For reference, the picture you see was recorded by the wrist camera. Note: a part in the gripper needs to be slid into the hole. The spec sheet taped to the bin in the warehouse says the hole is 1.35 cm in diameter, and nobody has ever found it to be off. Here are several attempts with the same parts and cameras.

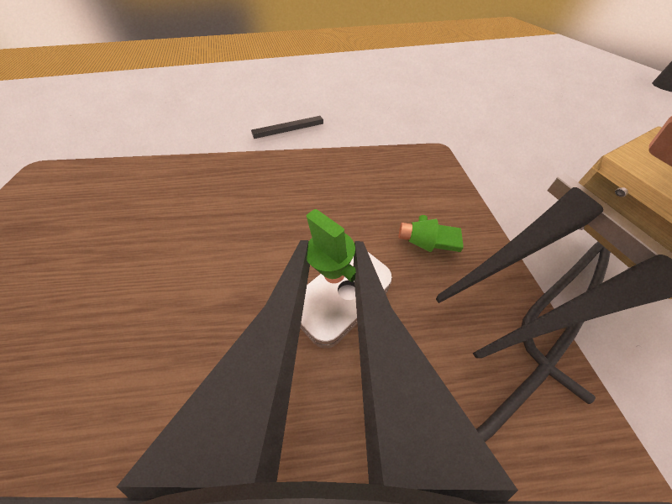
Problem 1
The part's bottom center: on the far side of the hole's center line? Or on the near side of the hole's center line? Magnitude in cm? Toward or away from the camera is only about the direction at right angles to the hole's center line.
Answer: 0.1 cm to the near side
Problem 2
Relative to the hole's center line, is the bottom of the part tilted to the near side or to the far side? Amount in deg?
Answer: 0 degrees
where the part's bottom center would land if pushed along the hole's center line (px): (334, 289)
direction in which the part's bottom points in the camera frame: [0.09, 0.62, 0.78]

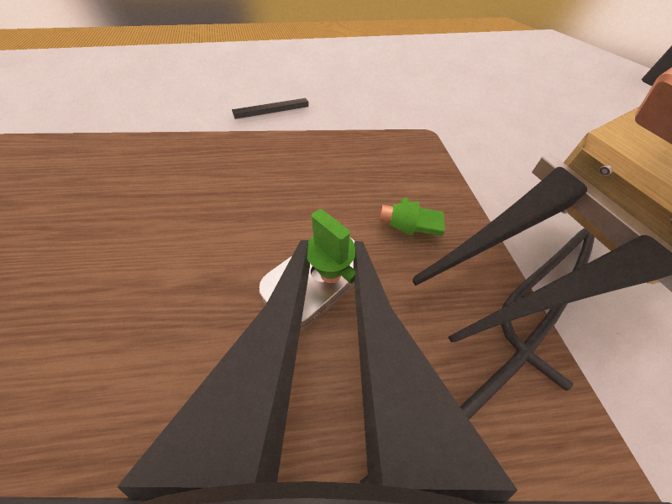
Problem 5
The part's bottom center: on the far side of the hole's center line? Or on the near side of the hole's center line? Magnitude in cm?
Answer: 0.4 cm to the near side
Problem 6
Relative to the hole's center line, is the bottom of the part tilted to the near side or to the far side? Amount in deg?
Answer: 0 degrees
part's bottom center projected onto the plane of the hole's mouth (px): (330, 277)
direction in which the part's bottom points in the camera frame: [-0.02, 0.61, 0.80]

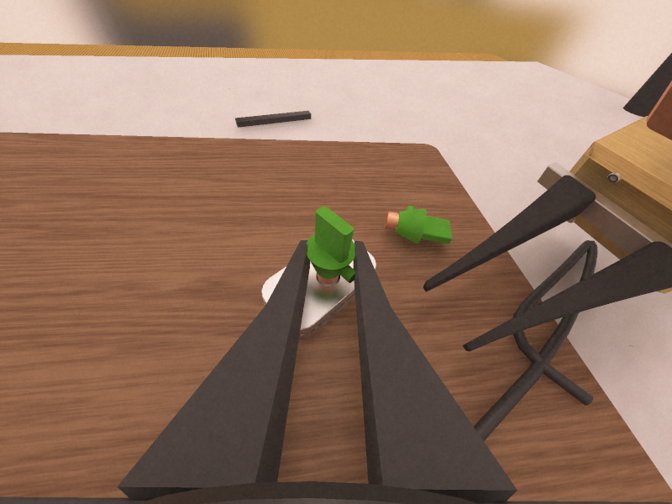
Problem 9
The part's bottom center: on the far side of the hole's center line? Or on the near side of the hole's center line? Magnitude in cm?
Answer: 0.0 cm
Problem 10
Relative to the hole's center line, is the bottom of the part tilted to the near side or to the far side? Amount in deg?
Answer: 0 degrees
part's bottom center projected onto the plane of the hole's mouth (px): (327, 275)
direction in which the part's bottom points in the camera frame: [-0.10, 0.65, 0.75]

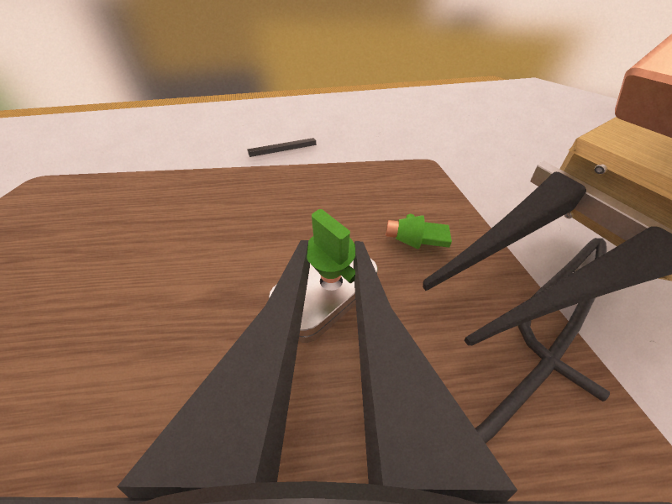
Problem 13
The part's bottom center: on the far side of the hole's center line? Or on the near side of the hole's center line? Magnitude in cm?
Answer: 0.1 cm to the near side
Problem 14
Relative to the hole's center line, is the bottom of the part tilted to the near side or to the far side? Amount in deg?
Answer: 10 degrees to the far side
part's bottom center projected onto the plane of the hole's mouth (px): (331, 282)
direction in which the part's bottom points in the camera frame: [-0.02, 0.61, 0.80]

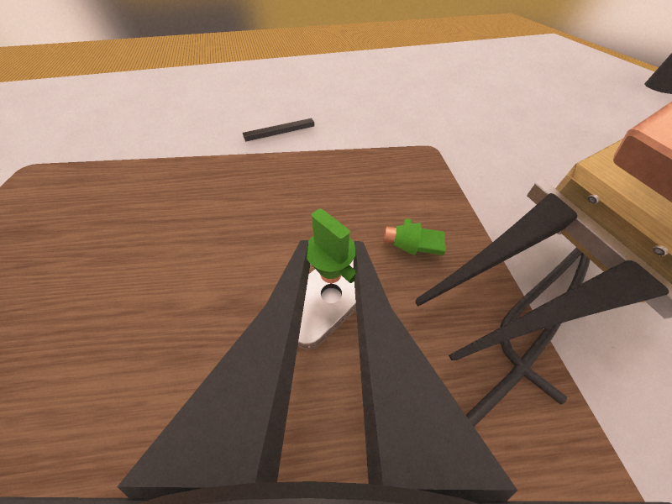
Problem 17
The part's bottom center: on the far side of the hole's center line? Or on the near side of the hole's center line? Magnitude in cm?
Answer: 0.0 cm
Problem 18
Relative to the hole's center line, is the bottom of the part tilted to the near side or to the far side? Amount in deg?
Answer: 0 degrees
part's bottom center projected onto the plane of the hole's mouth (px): (331, 293)
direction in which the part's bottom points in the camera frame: [-0.02, 0.61, 0.79]

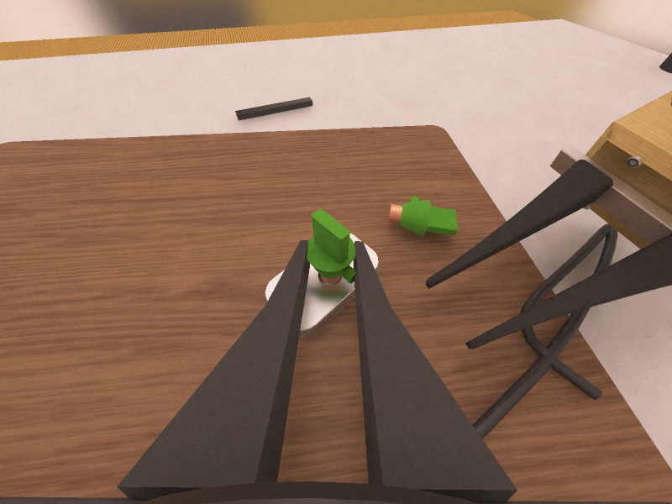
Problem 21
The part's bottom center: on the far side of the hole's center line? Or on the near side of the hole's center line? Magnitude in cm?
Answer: 0.0 cm
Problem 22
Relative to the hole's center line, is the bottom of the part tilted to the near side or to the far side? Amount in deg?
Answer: 0 degrees
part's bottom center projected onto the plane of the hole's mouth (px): (330, 274)
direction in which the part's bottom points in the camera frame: [-0.02, 0.61, 0.79]

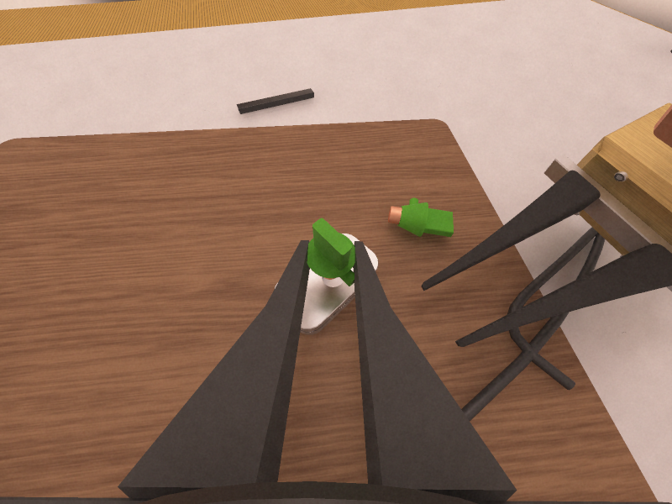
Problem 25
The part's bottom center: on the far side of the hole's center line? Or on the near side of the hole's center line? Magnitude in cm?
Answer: 0.0 cm
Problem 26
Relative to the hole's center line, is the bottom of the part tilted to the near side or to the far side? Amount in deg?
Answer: 7 degrees to the far side
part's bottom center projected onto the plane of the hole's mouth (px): (330, 277)
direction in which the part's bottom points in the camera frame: [-0.05, 0.43, 0.90]

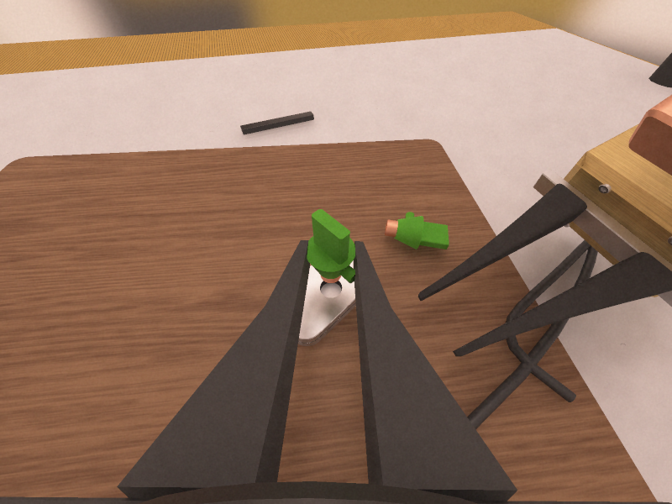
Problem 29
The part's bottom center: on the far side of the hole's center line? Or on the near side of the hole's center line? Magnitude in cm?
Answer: 0.0 cm
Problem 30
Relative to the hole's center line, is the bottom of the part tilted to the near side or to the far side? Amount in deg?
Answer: 0 degrees
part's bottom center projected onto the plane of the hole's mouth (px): (331, 287)
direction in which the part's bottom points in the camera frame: [-0.02, 0.61, 0.80]
